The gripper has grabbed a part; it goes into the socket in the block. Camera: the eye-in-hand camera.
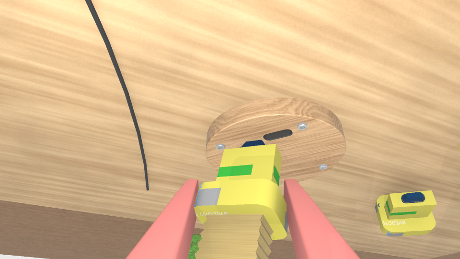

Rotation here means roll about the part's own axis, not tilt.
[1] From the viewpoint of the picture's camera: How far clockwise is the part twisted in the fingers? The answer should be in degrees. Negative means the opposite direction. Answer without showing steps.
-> -20
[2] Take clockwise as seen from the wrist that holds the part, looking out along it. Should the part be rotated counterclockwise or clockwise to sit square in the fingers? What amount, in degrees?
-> clockwise, 20°
